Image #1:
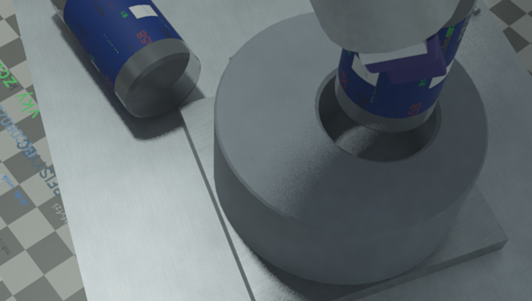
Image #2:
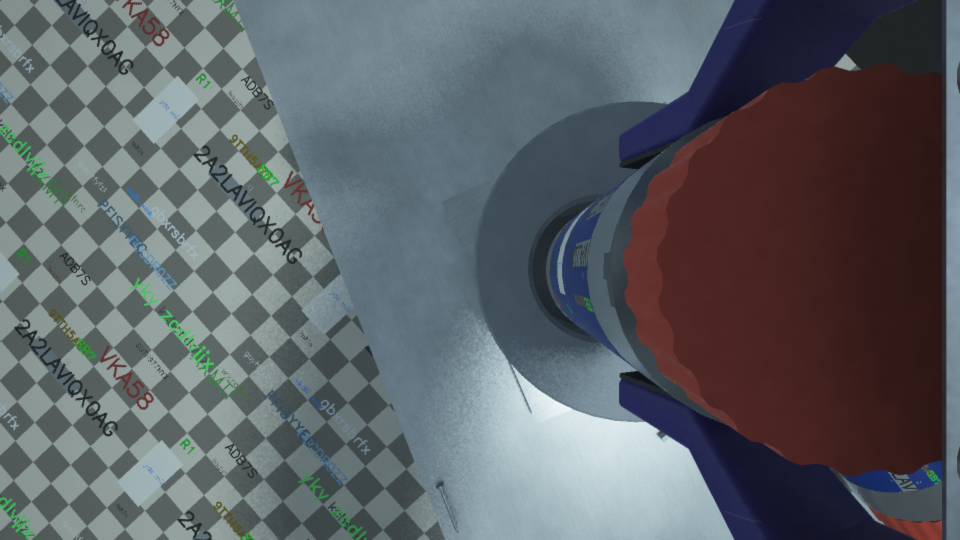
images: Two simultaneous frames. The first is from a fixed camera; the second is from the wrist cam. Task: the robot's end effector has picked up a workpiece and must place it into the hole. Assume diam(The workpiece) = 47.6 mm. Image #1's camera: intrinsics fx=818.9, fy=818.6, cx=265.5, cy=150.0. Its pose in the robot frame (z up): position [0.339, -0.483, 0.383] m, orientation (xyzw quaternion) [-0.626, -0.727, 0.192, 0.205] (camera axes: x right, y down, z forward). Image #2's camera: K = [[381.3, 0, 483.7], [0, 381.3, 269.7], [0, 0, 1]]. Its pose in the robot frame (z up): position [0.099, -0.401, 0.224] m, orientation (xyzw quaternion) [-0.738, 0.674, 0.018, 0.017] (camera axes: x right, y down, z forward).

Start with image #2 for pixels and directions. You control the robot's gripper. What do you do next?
It's lined up and straight, so push it straight in.
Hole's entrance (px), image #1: (378, 108)
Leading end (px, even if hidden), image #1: (384, 93)
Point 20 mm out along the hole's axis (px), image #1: (385, 83)
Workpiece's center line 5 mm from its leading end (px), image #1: (386, 86)
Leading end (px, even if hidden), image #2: (608, 270)
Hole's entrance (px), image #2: (603, 268)
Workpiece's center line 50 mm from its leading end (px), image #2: (664, 270)
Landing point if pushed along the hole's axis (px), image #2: (600, 270)
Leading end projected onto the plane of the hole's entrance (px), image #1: (380, 107)
